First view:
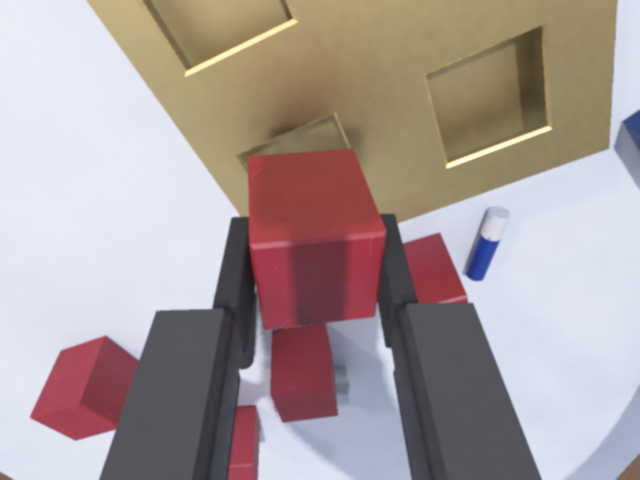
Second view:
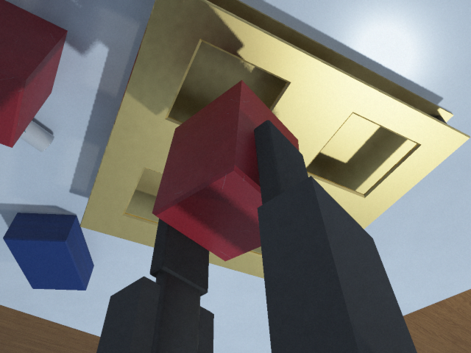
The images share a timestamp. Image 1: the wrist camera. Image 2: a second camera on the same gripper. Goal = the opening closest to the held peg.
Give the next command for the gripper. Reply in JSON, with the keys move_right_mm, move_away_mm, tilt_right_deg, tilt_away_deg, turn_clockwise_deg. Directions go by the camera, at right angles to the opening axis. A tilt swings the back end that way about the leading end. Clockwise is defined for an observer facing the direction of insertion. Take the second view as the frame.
{"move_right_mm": -4.9, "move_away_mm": -2.4, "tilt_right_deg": 3, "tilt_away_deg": -3, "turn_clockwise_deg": -23}
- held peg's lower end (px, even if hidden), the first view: (302, 194)
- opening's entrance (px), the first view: (306, 176)
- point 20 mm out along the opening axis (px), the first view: (308, 207)
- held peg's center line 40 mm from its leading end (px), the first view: (317, 276)
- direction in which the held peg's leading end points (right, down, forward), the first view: [-0.14, -0.66, 0.74]
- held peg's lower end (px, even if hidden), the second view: (236, 132)
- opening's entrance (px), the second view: (225, 101)
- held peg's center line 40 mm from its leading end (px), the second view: (229, 212)
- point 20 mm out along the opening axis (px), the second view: (224, 128)
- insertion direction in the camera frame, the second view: [0.00, -0.68, 0.73]
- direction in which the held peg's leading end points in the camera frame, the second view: [0.06, -0.71, 0.70]
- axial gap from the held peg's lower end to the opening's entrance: 19.0 mm
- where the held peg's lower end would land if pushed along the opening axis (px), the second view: (236, 106)
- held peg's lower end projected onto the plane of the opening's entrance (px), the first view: (300, 165)
